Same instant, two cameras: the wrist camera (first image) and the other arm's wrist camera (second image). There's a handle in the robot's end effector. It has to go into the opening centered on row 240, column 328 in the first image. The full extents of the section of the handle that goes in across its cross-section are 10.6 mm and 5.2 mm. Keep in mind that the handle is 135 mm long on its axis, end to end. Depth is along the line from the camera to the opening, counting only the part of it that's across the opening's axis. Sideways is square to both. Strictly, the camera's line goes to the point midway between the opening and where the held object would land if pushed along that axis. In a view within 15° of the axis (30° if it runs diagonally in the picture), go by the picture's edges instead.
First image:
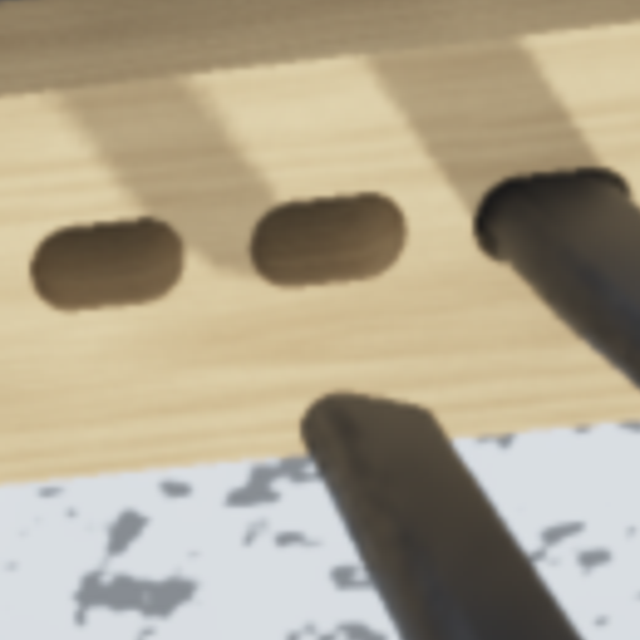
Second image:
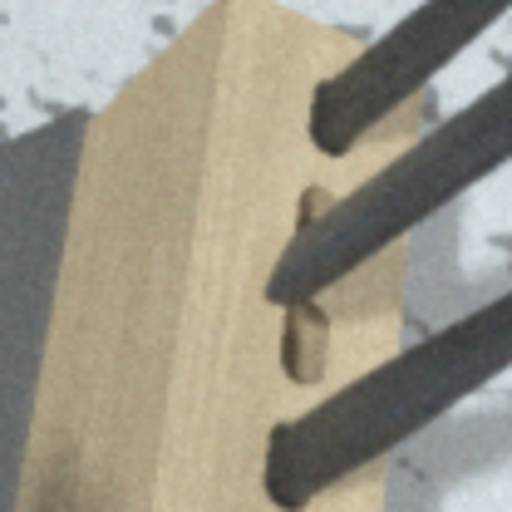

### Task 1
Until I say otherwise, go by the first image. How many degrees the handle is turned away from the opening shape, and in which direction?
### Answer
15° clockwise
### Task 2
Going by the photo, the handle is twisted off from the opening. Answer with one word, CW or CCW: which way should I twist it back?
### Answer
CCW
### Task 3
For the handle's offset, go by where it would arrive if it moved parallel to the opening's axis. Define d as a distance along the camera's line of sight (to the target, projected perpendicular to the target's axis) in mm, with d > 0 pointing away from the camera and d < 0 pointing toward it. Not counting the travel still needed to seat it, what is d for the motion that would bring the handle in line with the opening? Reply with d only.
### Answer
-9.4
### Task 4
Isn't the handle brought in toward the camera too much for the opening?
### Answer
No
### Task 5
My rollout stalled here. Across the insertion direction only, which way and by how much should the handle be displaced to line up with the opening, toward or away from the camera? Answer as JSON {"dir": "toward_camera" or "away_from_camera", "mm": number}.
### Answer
{"dir": "toward_camera", "mm": 9.4}
